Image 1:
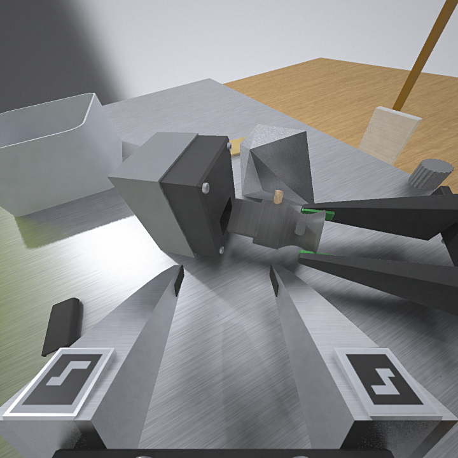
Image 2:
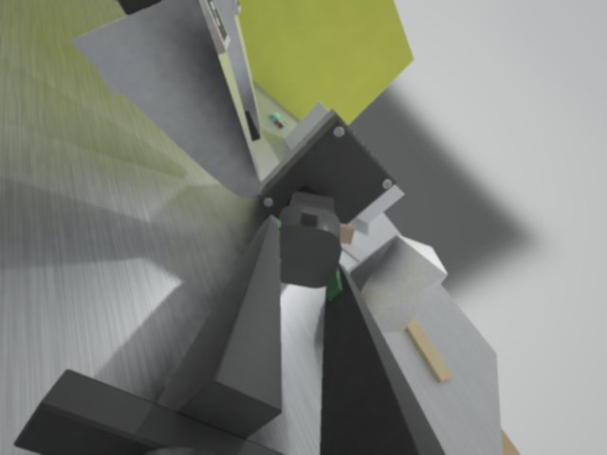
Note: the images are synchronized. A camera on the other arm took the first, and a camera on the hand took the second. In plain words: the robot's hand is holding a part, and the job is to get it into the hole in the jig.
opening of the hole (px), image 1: [226, 215]
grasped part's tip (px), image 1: [233, 216]
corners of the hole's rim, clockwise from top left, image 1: [230, 195], [232, 212], [223, 237], [219, 220]
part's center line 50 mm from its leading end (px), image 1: [294, 229]
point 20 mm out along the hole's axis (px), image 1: [249, 219]
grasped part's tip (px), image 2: [311, 206]
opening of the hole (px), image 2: [310, 207]
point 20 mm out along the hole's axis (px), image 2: [310, 219]
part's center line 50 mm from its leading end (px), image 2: [306, 241]
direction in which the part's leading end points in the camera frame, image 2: [0.08, -0.44, 0.89]
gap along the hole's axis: 0.007 m
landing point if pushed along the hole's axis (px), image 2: [311, 203]
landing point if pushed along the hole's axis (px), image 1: [225, 214]

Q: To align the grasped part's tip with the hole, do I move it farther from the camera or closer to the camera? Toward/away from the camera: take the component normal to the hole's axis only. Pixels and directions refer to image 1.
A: farther

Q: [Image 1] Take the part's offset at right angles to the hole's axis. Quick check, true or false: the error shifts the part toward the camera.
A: True

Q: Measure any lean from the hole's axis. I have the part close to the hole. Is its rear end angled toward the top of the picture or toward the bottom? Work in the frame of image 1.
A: Bottom

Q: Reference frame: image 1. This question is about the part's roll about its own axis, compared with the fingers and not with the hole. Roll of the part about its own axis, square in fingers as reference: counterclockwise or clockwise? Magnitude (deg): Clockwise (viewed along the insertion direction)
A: counterclockwise, 31°

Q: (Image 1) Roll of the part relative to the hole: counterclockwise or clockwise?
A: counterclockwise

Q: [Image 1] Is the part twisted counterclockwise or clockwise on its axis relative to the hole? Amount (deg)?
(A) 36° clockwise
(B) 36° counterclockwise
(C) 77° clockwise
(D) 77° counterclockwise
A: B

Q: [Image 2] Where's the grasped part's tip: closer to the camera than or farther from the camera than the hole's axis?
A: closer
